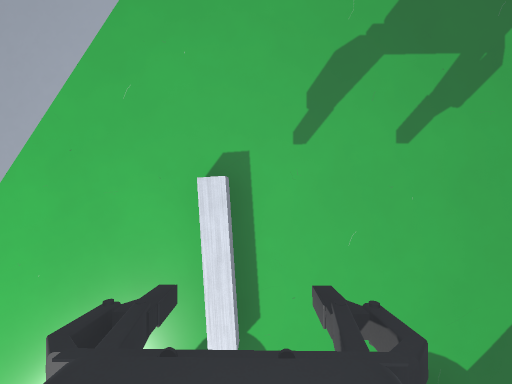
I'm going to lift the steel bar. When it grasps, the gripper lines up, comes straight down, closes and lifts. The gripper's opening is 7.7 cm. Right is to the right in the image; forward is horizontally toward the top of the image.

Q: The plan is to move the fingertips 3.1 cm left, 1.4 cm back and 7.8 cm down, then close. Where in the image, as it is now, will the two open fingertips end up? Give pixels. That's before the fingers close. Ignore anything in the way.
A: [173, 274] and [259, 274]

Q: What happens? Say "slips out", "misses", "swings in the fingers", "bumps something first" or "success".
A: success
